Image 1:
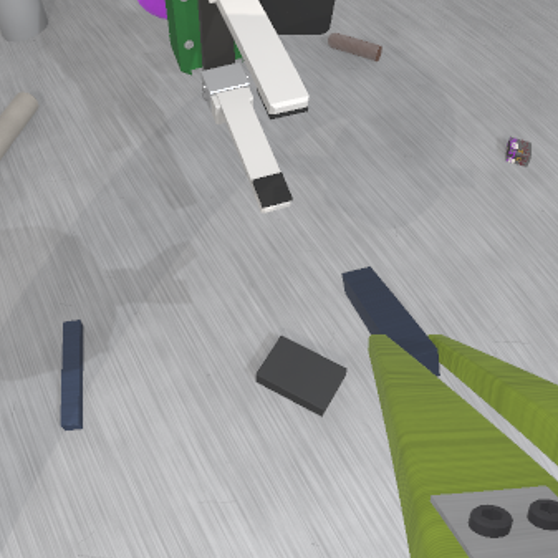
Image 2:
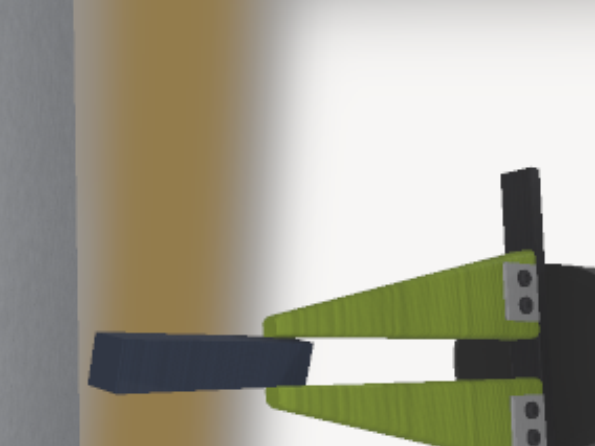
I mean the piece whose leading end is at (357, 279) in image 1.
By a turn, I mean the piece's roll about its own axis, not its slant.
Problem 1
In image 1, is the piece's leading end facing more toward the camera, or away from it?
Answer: Away

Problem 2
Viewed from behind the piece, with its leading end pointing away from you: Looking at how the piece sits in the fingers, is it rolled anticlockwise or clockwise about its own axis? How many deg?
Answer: Anticlockwise, 15 deg
